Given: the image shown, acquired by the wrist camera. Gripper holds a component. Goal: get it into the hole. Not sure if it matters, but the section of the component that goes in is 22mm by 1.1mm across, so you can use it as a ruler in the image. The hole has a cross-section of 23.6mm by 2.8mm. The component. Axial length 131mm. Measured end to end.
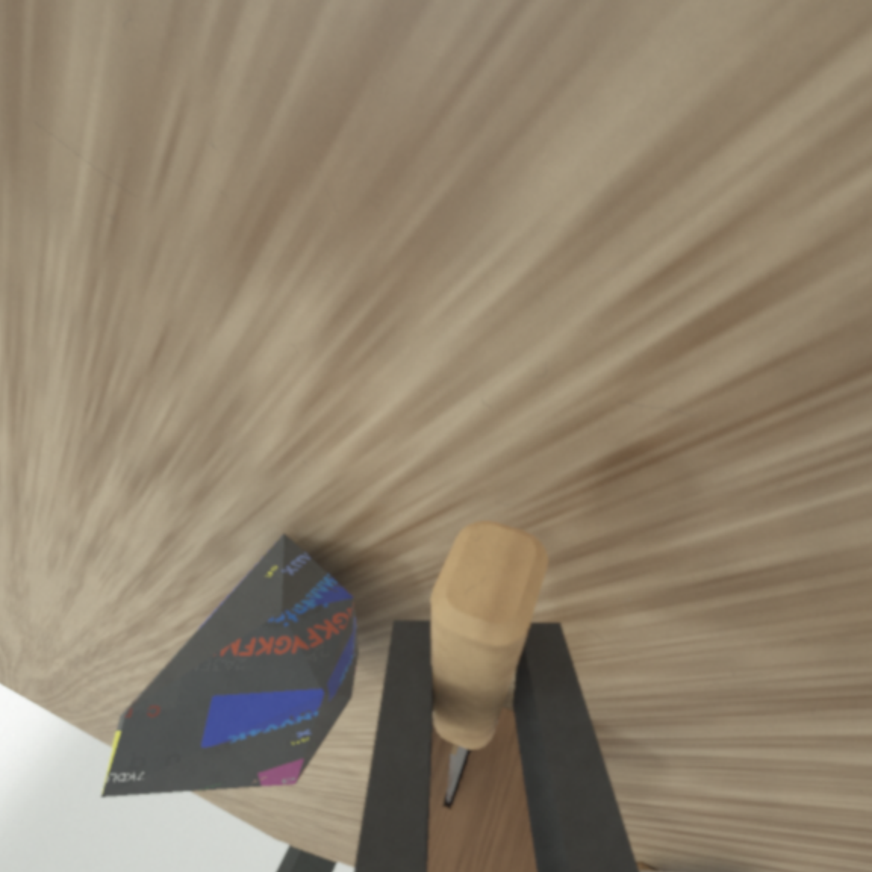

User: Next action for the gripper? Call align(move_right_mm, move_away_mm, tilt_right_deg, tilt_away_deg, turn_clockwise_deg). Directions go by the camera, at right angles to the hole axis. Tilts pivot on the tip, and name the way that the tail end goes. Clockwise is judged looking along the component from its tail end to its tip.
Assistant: align(0.0, -0.1, -2, 5, 0)

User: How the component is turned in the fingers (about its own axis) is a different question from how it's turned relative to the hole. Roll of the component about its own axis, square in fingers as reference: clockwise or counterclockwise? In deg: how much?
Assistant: 20° clockwise

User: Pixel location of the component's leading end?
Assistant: (459, 767)

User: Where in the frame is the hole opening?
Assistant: (459, 768)

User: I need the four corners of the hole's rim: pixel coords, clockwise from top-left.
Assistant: (467, 732), (475, 735), (451, 808), (443, 805)

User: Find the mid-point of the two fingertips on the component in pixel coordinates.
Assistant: (474, 659)

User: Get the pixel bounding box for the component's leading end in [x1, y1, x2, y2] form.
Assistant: [447, 735, 471, 802]

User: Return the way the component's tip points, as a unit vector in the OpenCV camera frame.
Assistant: [-0.02, 0.62, 0.79]

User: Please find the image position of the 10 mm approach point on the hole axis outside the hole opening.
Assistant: (459, 759)

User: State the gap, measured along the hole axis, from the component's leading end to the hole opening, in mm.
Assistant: 0.9

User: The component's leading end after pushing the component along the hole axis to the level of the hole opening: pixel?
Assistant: (459, 768)
